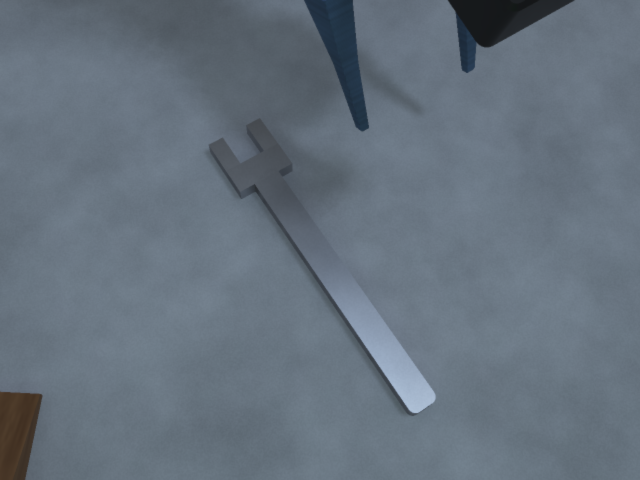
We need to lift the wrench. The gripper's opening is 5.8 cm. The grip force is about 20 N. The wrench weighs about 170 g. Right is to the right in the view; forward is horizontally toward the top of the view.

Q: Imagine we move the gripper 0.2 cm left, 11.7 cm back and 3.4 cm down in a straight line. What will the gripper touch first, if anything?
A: Nothing
